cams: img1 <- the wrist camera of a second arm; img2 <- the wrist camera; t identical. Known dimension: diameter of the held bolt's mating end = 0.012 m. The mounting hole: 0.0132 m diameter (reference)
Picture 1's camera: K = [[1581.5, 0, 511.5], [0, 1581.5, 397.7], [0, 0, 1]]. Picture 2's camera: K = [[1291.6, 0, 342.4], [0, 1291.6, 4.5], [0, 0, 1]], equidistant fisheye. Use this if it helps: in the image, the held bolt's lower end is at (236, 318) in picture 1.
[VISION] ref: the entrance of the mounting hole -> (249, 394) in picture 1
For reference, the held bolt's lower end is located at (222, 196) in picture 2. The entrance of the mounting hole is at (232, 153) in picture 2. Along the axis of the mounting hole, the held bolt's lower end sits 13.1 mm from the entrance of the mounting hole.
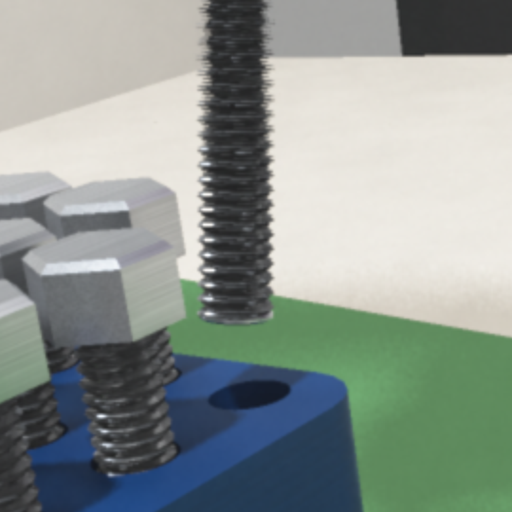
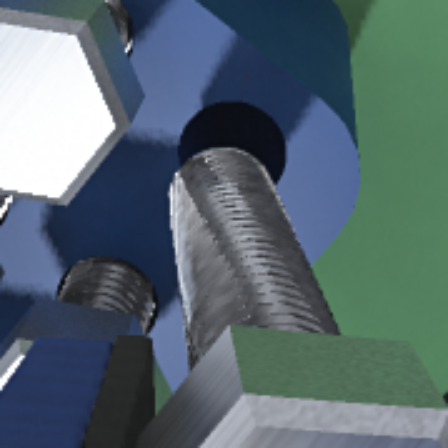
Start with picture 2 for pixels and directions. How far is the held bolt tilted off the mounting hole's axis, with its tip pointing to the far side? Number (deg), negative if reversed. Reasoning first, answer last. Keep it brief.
Tip at (222, 196)
50 mm back along its center line: (267, 363)
If it were straight, that would be at (174, 422)
The difference has a component of 72.0 px to the near side
At about 11.54 px/mm, that's 72.0 / 11.54 = 6.2 mm
Its back end leans asin(6.2 / 50) = 7° that way, so its tip points to the far side
Answer: 7
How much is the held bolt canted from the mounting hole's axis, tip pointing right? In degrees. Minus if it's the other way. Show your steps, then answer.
Tip at (222, 196)
50 mm back along its center line: (267, 363)
If it were straight, that would be at (174, 422)
The difference has a component of 78.1 px right
At about 13.42 px/mm, that's 78.1 / 13.42 = 5.8 mm
Its back end leans asin(5.8 / 50) = 7° that way, so its tip points left
Answer: -7
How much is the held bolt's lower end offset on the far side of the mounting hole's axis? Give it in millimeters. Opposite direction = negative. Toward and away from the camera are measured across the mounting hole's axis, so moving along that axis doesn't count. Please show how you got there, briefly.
Picture 2: tip at (222, 196), mounting hole at (232, 153)
Picture 1: tip at (236, 318), mounting hole at (249, 394)
Let g be the gap along the axis, d the offset away from picture 2's camera, and s the offset to the right in picture 2
s ≈ 0.0 mm
In picture 2 it looks 5.0 mm out along the axis: 0.32 g + 0.95 d = 5.0
In picture 1 it looks 12.1 mm out along the axis: 0.94 g - 0.32 d - 0.09 s = 12.1
Solving: g = 13.2 mm, d = 0.8 mm
Answer: 0.8
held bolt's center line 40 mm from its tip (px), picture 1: (235, 56)
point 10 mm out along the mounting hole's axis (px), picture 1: (240, 335)
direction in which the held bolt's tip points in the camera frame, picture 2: [-0.16, -0.10, 0.98]
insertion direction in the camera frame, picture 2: [-0.01, -0.20, 0.98]
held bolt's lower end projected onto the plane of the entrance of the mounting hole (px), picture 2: (230, 159)
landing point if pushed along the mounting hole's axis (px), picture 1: (248, 396)
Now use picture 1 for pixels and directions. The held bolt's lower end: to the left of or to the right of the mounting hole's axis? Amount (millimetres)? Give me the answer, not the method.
left, 0.3 mm
